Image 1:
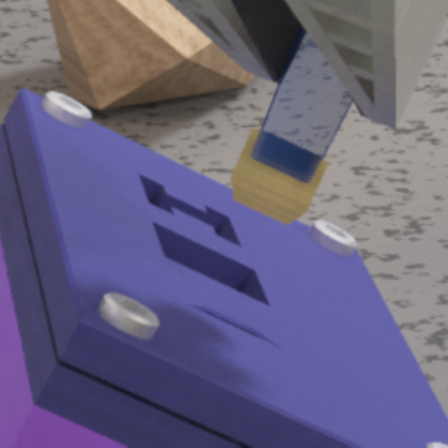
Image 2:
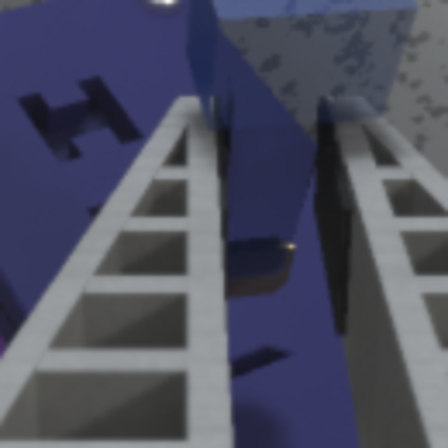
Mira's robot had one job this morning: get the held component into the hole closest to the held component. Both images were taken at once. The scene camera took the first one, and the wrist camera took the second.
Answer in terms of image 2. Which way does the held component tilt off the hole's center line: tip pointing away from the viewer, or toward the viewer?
Away

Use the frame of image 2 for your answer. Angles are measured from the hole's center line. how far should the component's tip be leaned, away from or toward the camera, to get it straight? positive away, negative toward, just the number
-1.7°

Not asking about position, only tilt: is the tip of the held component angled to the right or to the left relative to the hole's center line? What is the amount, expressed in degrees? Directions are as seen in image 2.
Right, 4.5°

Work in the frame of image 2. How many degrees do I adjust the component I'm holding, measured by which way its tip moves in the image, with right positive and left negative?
-4.5°

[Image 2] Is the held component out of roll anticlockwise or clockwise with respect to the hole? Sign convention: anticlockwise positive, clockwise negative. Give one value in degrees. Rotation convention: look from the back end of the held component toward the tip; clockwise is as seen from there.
-19.9

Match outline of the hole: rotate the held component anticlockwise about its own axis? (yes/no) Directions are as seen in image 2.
Yes
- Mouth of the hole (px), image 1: x=234, y=322
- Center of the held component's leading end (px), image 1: x=261, y=212
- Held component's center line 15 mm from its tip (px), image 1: x=316, y=90
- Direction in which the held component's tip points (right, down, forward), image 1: [-0.42, 0.91, 0.07]
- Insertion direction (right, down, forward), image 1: [-0.49, 0.87, 0.08]
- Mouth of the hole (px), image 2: x=251, y=360
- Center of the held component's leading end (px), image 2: x=243, y=292
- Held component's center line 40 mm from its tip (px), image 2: x=294, y=25
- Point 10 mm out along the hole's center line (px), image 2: x=269, y=309
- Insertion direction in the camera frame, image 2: [-0.17, 0.68, 0.71]
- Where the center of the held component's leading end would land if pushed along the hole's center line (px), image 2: x=222, y=356
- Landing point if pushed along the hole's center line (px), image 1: x=208, y=306
